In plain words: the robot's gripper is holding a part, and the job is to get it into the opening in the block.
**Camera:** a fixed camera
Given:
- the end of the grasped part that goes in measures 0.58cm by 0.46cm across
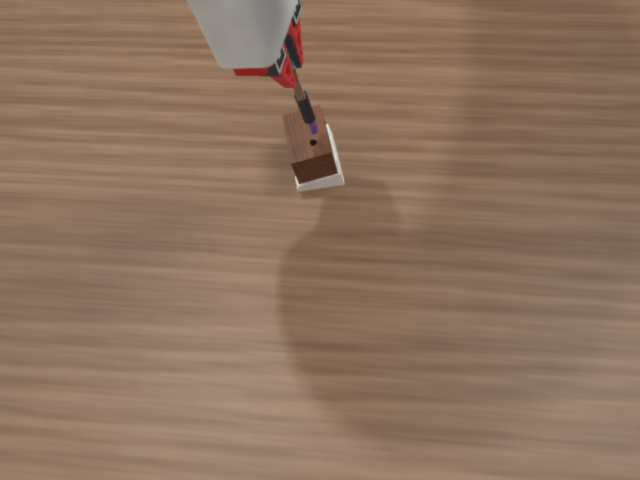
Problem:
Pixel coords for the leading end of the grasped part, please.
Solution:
(313, 131)
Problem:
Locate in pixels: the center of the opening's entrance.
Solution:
(312, 142)
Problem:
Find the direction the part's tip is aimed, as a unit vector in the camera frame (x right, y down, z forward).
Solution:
[0.24, 0.53, 0.81]
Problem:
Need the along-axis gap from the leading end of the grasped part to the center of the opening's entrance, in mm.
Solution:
10.0 mm
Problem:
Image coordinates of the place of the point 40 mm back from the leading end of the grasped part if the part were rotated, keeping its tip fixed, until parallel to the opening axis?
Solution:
(298, 85)
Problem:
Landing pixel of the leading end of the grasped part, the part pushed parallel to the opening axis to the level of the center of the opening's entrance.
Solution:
(317, 141)
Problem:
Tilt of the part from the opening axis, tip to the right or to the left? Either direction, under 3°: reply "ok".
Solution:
ok
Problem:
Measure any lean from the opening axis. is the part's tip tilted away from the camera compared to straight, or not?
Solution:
yes
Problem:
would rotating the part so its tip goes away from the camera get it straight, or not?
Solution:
no
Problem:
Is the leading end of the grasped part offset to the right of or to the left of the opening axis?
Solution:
right
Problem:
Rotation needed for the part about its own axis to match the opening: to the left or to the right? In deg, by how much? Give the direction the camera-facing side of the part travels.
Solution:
Can't tell exactly from this view: somewhere between 24.0° left and 15.0° right. I'd look again from closer, or from another side.
